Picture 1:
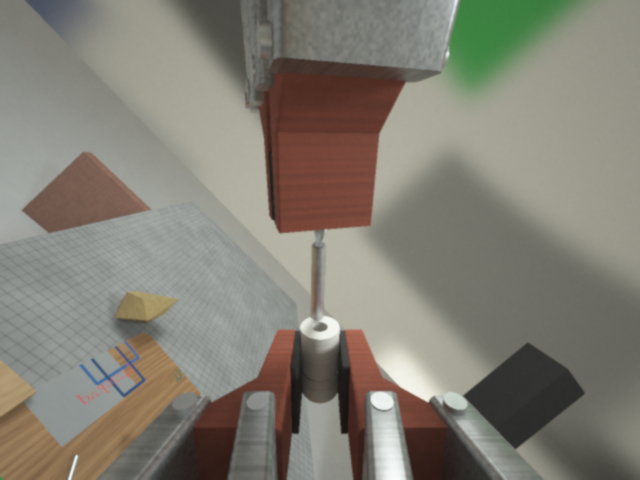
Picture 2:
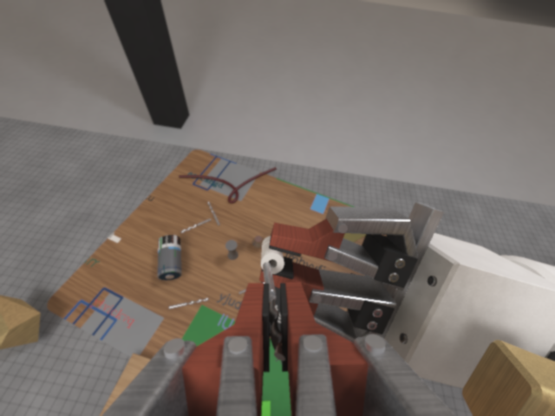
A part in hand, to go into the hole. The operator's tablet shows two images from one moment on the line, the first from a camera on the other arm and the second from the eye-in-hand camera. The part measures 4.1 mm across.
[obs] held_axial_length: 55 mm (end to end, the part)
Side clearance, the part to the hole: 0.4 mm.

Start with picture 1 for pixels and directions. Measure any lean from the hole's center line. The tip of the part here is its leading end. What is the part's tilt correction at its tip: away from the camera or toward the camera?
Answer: The tip needs 4.1° toward the camera.
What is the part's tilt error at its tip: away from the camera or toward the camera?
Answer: The tip is off by 4.1° away from the camera.
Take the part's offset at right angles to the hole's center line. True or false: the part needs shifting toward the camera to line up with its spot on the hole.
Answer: True
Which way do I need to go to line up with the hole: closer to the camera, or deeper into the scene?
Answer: Closer to the camera.
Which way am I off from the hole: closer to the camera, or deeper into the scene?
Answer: Deeper into the scene.
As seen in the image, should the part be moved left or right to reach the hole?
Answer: Right
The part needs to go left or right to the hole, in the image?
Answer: Right
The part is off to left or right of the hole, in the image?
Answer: Left
